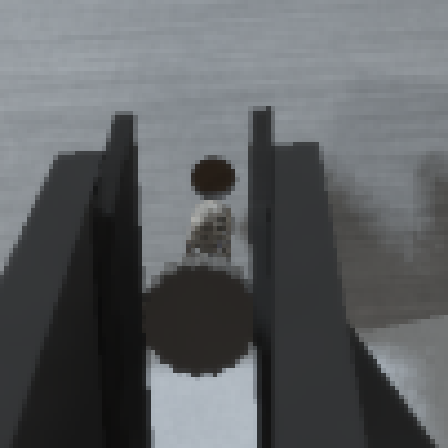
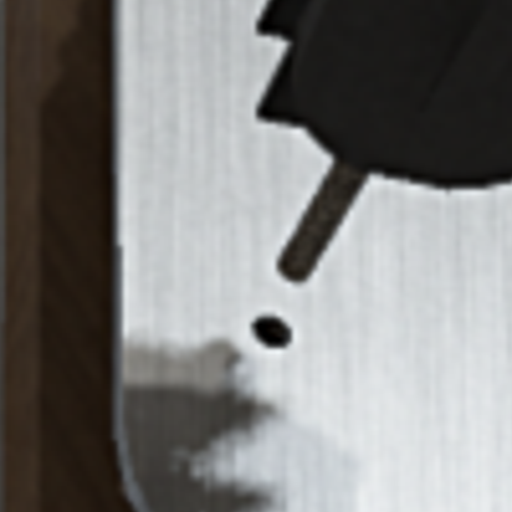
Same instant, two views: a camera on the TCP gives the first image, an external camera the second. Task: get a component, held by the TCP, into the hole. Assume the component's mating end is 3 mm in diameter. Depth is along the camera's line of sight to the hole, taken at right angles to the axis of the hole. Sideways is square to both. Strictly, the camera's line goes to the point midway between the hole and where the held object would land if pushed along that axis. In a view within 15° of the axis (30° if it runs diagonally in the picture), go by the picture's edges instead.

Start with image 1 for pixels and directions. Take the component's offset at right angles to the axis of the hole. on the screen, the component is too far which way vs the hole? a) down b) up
a
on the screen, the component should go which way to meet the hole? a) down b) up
b
